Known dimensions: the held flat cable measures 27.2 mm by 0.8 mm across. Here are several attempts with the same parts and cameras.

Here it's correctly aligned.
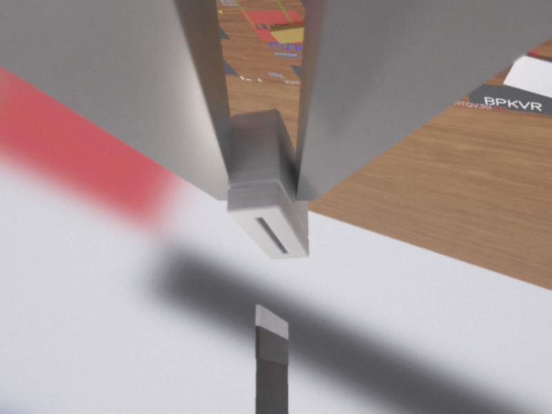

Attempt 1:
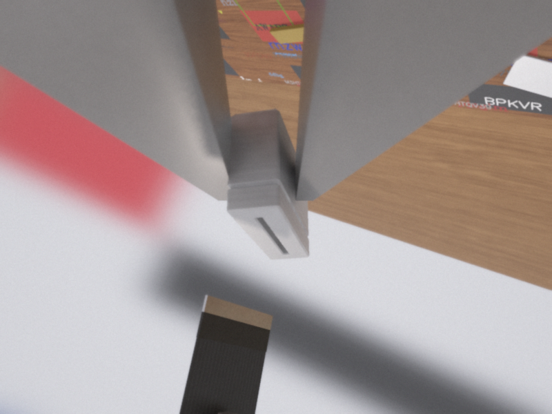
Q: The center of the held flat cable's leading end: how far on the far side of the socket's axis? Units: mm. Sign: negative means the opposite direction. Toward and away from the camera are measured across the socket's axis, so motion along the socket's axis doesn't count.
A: 19

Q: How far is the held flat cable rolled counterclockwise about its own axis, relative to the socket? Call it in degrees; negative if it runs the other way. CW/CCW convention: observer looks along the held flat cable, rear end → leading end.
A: 22

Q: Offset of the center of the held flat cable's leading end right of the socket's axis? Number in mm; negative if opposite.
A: -8
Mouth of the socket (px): [273, 238]
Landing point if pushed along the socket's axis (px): [243, 259]
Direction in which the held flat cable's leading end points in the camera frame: [0.17, -0.93, 0.32]
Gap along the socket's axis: 13 mm

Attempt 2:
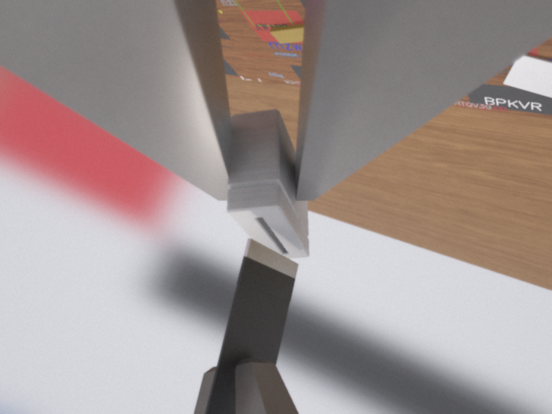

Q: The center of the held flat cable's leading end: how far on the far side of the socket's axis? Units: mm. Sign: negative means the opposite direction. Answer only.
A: 2

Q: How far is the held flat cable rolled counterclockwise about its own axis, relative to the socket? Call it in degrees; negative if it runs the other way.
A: 11

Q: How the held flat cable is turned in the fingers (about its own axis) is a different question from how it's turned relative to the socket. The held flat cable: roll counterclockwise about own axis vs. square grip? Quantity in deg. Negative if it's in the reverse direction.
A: -8

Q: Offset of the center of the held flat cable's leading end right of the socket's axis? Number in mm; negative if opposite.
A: 1
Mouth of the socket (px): [273, 238]
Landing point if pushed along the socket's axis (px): [276, 241]
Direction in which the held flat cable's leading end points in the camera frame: [0.23, -0.95, 0.23]
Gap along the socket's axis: 3 mm

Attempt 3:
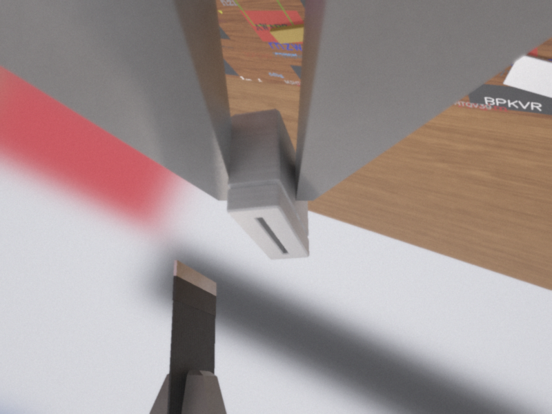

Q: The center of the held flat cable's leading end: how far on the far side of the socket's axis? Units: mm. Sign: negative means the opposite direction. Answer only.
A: 23

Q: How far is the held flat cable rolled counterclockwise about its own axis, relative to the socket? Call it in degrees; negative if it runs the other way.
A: 1

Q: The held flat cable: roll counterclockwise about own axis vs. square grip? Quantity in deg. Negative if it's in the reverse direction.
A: 0

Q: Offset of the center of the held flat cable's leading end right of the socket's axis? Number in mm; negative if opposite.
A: -19
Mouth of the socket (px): [273, 238]
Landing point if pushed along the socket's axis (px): [198, 261]
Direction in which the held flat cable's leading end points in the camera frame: [-0.04, -0.92, 0.39]
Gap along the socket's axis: 3 mm

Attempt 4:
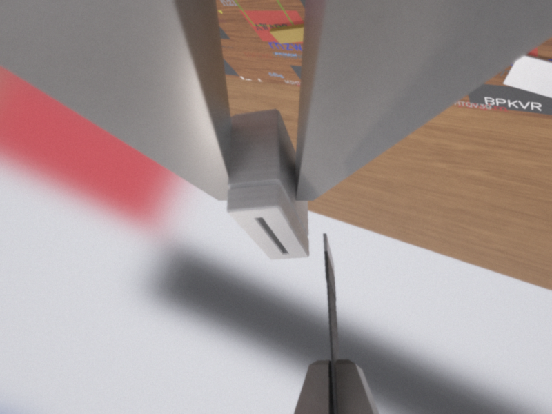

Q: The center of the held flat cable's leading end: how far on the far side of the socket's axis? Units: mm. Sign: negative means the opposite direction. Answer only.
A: 4

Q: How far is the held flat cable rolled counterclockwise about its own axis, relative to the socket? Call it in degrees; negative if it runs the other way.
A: -3

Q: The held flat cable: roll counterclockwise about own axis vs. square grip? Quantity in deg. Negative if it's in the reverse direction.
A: -8

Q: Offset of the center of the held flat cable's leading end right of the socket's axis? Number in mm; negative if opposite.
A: 13
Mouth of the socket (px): [273, 238]
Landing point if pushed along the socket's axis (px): [328, 241]
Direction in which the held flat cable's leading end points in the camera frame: [-0.02, -0.93, 0.37]
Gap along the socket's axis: 2 mm

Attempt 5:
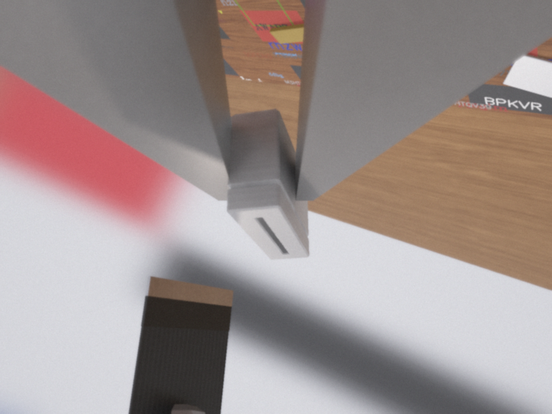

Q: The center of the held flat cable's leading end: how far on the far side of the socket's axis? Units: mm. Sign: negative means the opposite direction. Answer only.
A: 3

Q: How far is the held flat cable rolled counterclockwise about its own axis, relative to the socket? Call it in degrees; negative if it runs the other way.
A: 20

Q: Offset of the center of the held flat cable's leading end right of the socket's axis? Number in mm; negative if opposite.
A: -18
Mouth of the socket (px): [273, 238]
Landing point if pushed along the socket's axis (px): [198, 239]
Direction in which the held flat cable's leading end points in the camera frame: [0.07, -0.96, 0.26]
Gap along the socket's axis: 11 mm

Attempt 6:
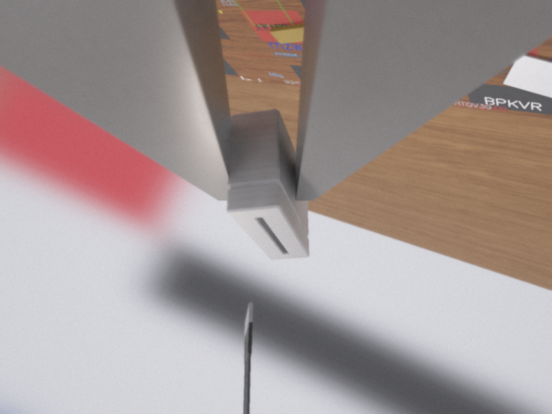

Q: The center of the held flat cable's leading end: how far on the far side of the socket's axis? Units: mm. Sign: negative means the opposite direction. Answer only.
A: 5

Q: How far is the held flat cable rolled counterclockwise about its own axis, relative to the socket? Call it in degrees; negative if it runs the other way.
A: -19

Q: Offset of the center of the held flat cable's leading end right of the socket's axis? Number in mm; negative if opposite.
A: -6
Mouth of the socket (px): [273, 238]
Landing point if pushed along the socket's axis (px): [249, 244]
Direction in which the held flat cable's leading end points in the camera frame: [0.00, -0.92, 0.39]
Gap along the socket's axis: 17 mm

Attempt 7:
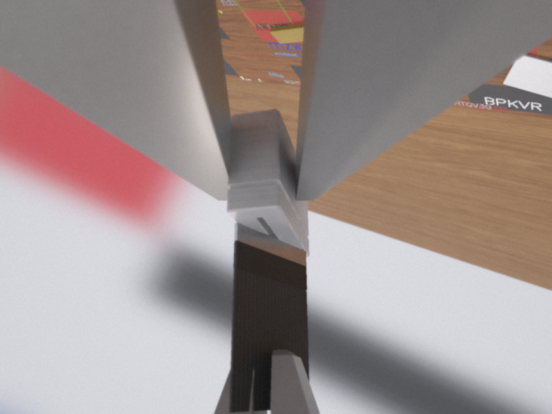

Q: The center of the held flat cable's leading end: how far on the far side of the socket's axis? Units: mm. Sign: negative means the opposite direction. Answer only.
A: 0

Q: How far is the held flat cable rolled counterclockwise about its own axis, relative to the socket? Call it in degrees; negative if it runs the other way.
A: 23

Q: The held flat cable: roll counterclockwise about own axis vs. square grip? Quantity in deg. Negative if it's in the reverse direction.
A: 23

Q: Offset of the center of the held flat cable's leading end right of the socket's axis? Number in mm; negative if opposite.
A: 0
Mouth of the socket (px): [273, 238]
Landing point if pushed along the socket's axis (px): [273, 237]
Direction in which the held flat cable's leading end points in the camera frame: [0.00, -0.93, 0.38]
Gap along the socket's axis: 0 mm
